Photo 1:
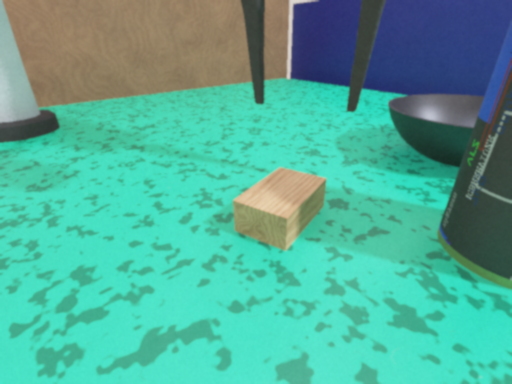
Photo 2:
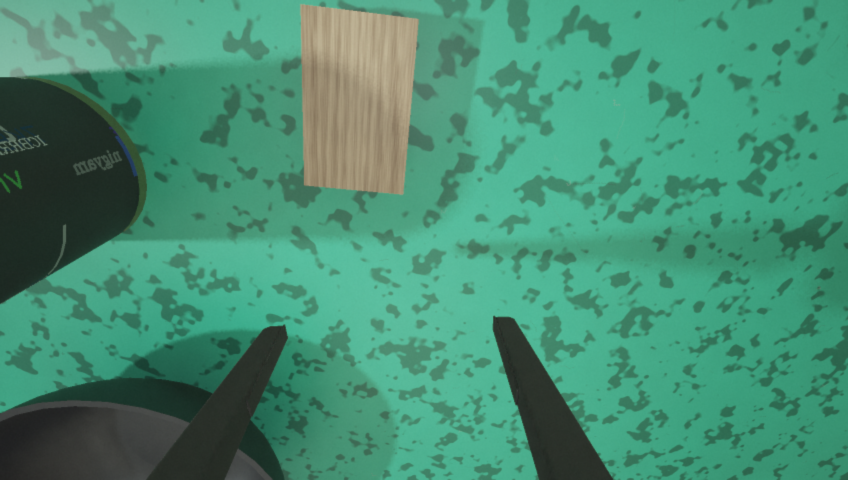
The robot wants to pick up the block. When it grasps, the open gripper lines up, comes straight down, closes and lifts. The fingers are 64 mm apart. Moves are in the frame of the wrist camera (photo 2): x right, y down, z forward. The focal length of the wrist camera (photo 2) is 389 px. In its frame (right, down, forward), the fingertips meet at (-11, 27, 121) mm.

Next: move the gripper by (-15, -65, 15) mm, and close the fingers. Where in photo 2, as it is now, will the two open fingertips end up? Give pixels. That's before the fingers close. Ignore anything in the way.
(257, 134) and (441, 127)

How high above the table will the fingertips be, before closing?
17 mm

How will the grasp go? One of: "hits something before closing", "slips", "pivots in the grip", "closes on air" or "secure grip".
secure grip
